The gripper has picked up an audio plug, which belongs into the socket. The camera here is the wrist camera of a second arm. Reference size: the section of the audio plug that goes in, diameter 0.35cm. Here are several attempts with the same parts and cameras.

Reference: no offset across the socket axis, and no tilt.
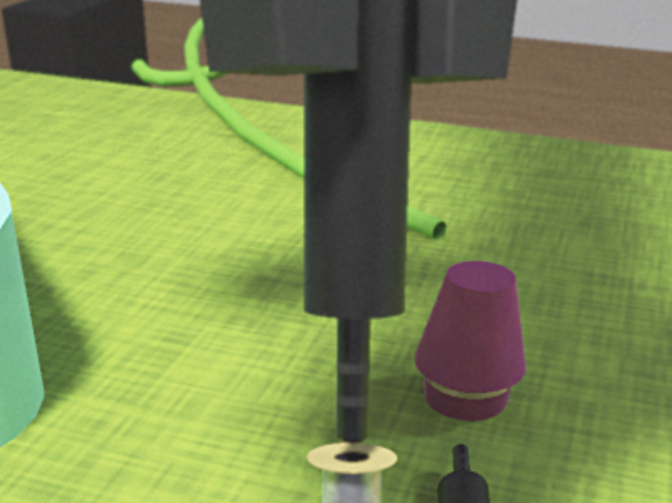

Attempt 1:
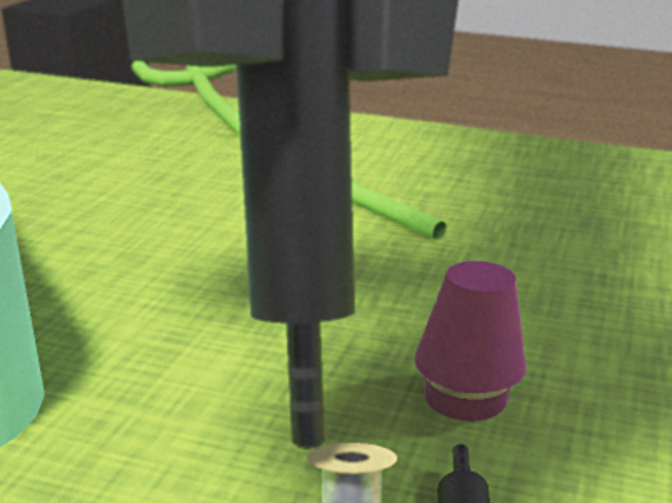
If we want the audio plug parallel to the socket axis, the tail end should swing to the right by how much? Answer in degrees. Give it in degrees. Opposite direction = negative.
2
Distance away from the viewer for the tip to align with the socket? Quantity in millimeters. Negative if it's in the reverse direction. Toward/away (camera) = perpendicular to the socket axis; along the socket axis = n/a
3
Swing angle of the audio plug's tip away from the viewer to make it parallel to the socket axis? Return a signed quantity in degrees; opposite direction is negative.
-2
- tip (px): (308, 445)
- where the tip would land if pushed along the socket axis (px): (308, 465)
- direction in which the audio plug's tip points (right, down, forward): [0.03, 0.95, 0.31]

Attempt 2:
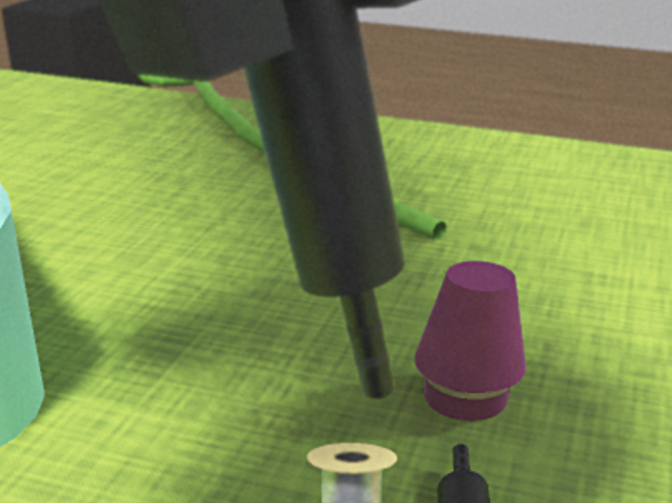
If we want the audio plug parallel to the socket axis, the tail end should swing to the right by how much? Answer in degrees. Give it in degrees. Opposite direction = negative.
12
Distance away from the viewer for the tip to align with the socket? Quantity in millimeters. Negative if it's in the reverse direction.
1
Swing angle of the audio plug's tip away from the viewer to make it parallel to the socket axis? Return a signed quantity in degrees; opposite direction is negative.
-17
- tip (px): (379, 392)
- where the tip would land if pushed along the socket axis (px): (377, 459)
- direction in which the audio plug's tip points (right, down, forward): [0.21, 0.82, 0.53]

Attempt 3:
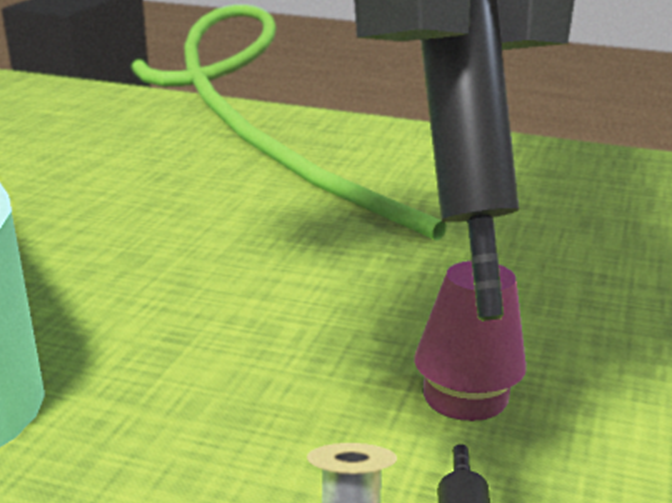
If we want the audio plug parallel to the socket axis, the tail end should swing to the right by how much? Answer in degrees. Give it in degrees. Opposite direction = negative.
9
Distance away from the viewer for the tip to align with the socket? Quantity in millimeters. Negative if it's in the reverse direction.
-31
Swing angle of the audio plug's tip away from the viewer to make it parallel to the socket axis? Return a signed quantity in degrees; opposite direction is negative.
11
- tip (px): (491, 320)
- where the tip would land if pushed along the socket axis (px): (487, 389)
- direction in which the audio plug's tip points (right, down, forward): [0.12, 0.99, 0.08]

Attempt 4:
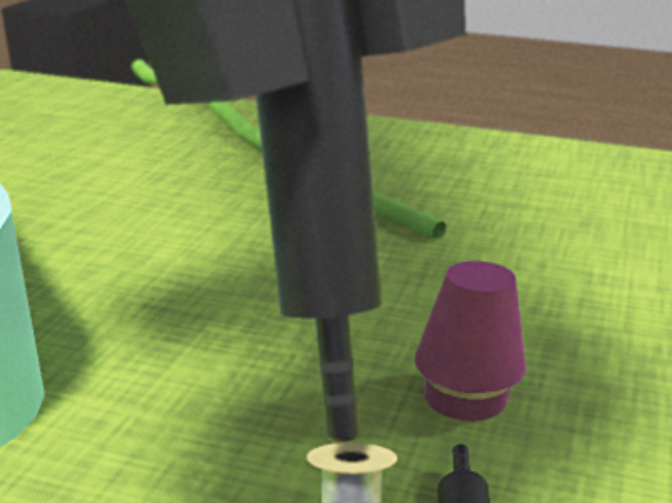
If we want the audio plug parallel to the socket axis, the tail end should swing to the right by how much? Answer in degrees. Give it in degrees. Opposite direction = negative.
6
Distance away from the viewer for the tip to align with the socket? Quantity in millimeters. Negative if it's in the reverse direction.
1
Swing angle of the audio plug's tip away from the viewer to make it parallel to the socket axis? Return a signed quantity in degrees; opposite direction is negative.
0
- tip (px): (343, 438)
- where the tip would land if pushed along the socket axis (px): (343, 459)
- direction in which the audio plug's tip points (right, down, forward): [0.09, 0.95, 0.29]

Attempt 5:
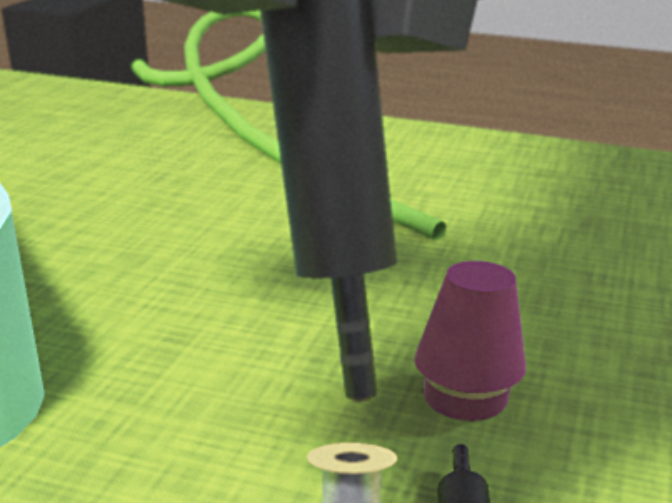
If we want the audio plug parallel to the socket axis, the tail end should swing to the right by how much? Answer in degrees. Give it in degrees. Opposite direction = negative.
7
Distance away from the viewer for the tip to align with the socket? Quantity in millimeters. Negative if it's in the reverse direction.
-1
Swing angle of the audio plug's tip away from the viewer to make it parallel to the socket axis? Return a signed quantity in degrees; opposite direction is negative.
-2
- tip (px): (361, 398)
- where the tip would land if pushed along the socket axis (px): (360, 455)
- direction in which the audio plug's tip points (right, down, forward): [0.12, 0.94, 0.32]

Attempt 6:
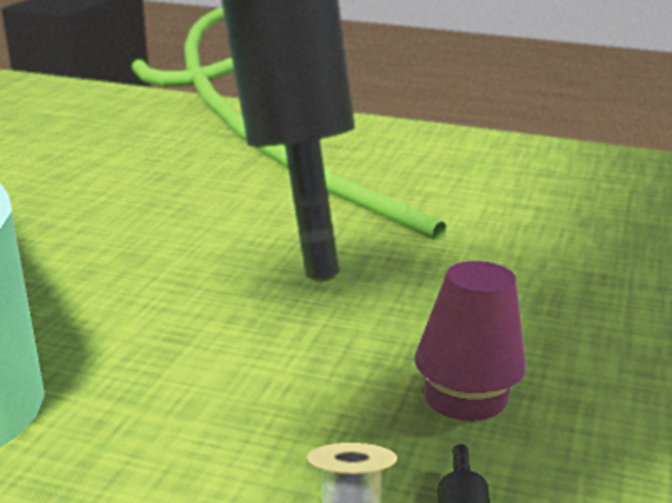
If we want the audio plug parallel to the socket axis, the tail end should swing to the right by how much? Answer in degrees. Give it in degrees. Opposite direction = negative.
9
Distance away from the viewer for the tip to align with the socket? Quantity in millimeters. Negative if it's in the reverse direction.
1
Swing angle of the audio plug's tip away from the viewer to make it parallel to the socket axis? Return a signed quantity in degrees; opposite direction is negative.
-8
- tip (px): (323, 278)
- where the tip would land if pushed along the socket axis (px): (322, 459)
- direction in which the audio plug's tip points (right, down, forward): [0.15, 0.90, 0.41]

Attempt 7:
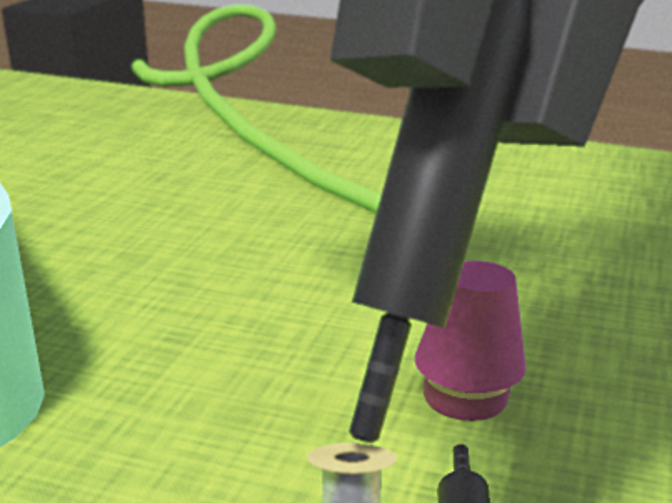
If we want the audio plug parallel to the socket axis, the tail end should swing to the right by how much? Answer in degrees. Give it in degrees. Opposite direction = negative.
-15
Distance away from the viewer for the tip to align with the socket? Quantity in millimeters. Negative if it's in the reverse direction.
-2
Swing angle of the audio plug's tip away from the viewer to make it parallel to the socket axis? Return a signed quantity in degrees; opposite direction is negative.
10
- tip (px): (362, 440)
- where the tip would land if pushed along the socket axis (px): (362, 452)
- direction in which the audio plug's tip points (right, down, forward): [-0.27, 0.96, 0.12]
